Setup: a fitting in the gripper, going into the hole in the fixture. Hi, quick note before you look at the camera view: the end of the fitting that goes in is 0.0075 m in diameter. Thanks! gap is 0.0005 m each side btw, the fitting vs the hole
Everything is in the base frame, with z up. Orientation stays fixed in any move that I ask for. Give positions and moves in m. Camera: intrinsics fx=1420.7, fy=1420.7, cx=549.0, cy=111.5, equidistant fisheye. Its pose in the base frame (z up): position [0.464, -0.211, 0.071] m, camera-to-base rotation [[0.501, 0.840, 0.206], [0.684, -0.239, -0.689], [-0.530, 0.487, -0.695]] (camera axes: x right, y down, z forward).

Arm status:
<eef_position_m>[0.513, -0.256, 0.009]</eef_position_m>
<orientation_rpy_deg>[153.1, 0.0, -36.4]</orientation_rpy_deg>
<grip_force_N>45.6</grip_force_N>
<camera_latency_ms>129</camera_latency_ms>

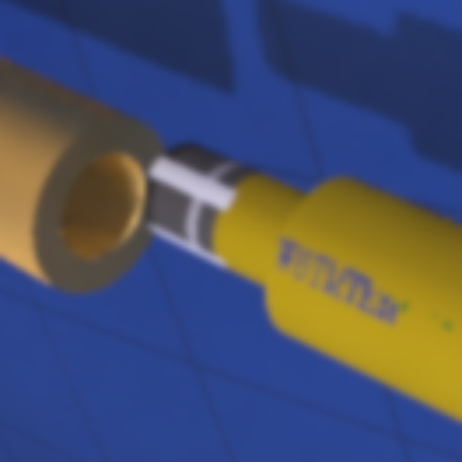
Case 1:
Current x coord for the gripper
0.513 m

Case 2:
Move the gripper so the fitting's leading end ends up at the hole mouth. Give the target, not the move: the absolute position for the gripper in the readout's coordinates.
[0.511, -0.261, 0.013]
